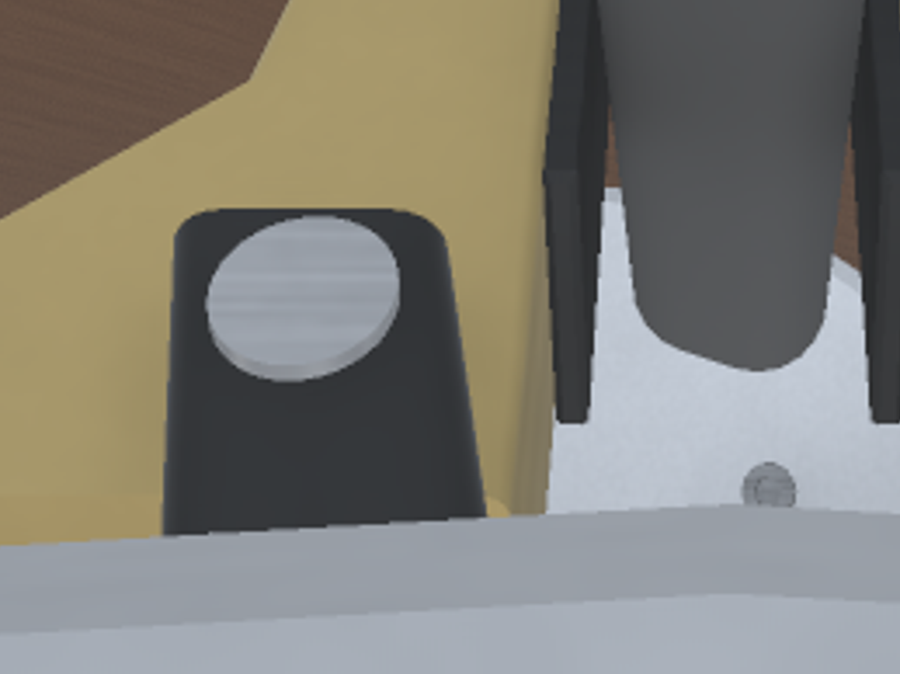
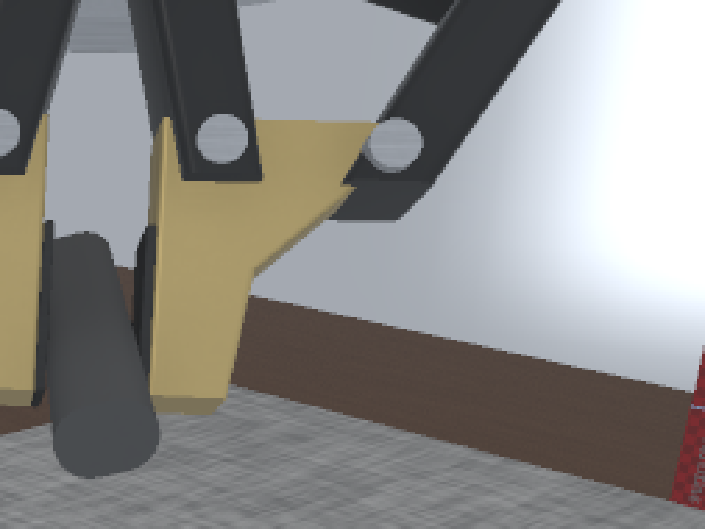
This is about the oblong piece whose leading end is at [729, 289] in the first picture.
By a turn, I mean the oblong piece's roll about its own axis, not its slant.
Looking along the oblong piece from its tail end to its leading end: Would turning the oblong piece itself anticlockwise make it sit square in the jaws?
yes
